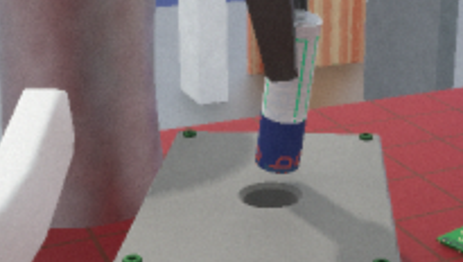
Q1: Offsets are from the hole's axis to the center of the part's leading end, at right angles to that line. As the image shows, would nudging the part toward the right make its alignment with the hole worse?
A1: Yes
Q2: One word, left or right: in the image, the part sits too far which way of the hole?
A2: right
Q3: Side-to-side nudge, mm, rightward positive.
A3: -2 mm
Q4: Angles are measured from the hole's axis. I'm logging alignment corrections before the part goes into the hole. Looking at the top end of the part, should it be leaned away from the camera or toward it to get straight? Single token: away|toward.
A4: away
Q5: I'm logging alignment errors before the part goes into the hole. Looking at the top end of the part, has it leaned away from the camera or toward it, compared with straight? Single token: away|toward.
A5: toward
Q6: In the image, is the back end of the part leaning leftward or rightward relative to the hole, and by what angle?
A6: Rightward, 7°
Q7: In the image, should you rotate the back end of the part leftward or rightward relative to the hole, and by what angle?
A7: Leftward, 7°
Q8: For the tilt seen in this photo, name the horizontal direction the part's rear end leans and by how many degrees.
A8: Right, 7°
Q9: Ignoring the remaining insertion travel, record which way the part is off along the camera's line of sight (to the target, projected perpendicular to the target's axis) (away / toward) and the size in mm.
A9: Away, 10 mm
